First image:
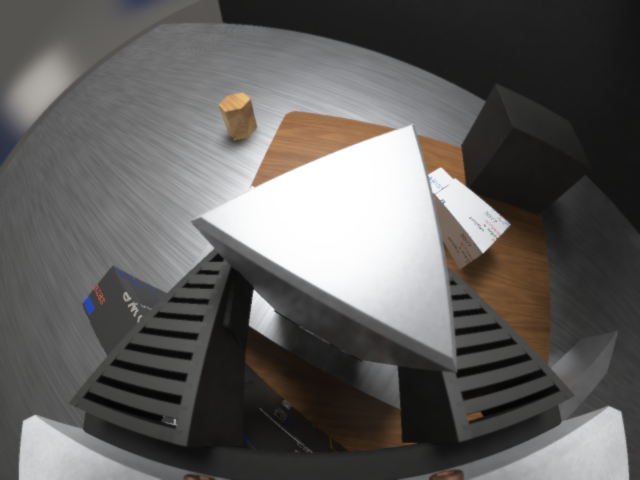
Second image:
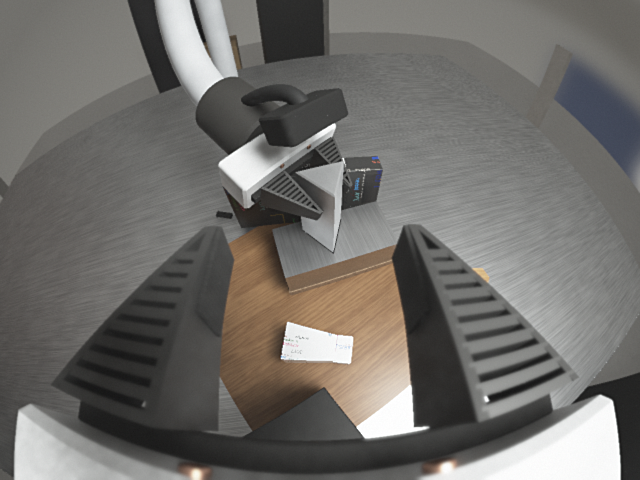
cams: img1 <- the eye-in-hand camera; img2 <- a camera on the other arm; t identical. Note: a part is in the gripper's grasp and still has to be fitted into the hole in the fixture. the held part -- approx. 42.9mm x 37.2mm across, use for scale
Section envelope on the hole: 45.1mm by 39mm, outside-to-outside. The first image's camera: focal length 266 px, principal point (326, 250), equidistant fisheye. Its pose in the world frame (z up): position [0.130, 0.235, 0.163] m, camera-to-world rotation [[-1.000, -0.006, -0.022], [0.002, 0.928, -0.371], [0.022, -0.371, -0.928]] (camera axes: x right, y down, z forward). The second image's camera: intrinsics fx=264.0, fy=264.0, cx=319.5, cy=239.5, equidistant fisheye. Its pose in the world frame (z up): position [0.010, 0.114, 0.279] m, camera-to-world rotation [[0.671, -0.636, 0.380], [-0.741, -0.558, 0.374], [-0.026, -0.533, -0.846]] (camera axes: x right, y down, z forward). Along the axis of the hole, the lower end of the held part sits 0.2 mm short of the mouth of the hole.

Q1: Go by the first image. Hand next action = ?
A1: It's lined up and straight, so push it straight in.
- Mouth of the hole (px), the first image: (331, 311)
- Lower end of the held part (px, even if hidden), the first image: (332, 312)
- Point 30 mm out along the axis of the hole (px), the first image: (335, 298)
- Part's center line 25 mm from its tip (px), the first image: (335, 301)
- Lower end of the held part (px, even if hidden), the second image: (325, 233)
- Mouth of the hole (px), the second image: (325, 233)
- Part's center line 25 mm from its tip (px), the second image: (325, 219)
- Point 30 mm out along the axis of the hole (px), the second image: (325, 216)
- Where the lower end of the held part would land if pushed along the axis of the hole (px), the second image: (325, 233)
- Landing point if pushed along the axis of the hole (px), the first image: (332, 312)
